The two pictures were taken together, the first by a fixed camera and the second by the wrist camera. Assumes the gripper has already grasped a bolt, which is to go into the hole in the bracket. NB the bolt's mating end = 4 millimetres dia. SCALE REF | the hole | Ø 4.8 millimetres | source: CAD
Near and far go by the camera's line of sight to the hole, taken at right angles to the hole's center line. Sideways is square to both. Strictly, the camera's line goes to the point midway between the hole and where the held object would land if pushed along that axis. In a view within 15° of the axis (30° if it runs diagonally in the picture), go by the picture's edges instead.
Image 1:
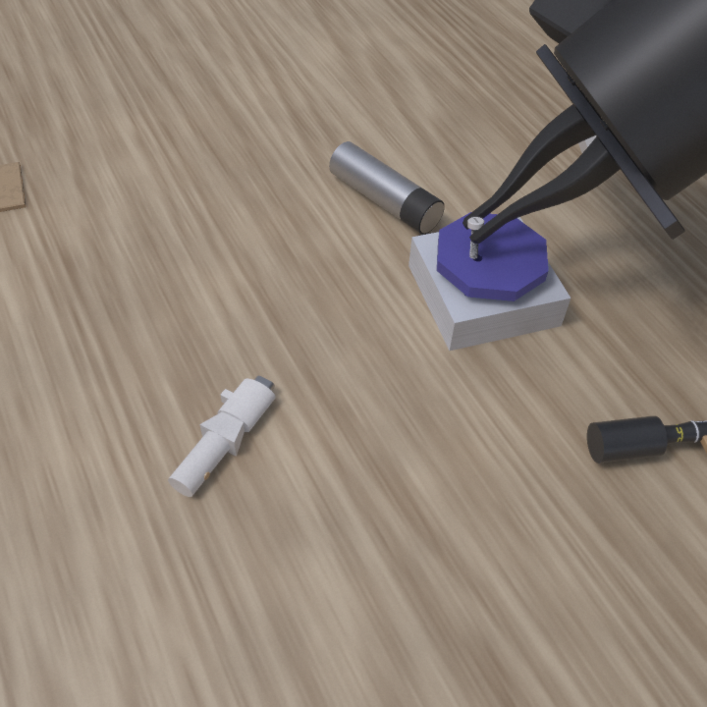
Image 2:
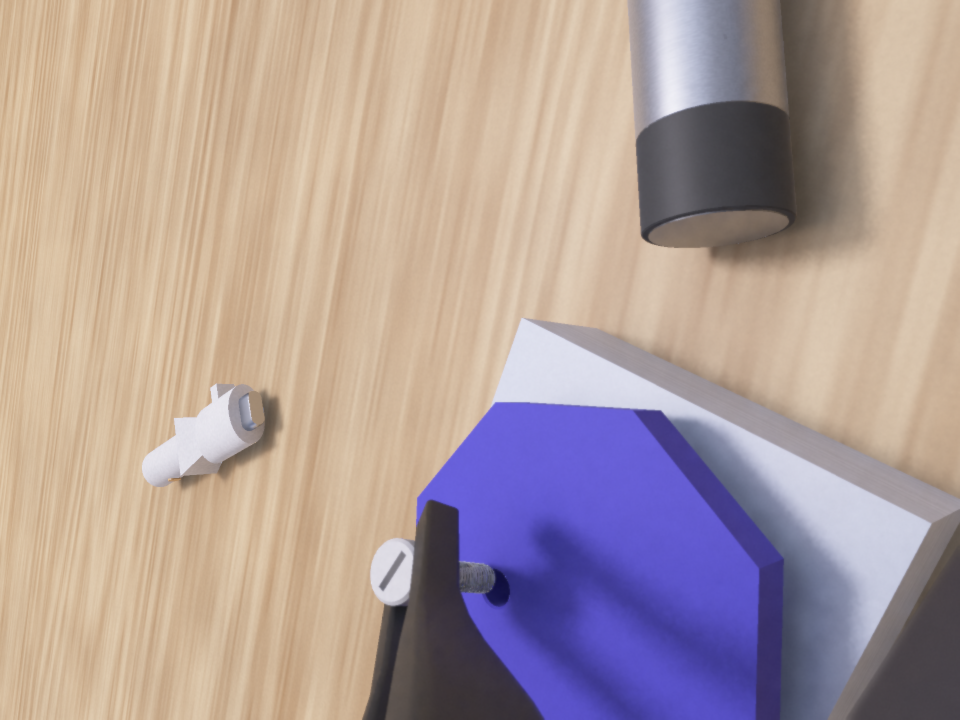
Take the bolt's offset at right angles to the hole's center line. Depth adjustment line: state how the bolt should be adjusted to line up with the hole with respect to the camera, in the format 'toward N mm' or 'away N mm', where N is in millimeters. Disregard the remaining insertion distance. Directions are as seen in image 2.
toward 1.0 mm
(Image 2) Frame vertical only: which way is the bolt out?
Toward the top
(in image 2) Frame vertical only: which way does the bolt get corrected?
Toward the bottom
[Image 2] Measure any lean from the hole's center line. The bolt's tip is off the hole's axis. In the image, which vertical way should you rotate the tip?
Up
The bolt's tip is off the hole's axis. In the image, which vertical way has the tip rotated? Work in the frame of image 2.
Down
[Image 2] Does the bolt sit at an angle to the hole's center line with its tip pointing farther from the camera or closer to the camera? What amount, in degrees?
12° farther
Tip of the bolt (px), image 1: [473, 256]
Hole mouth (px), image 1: [477, 257]
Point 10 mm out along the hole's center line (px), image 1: [480, 242]
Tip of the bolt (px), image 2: [484, 578]
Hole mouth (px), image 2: [495, 588]
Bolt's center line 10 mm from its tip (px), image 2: [440, 575]
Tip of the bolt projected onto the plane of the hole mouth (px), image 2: [487, 577]
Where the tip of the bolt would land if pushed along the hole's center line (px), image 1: [473, 257]
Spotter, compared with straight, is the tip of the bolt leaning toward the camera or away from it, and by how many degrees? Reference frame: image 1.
Toward the camera, 14°
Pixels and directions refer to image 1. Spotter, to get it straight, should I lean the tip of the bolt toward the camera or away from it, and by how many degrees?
Away from the camera, 14°
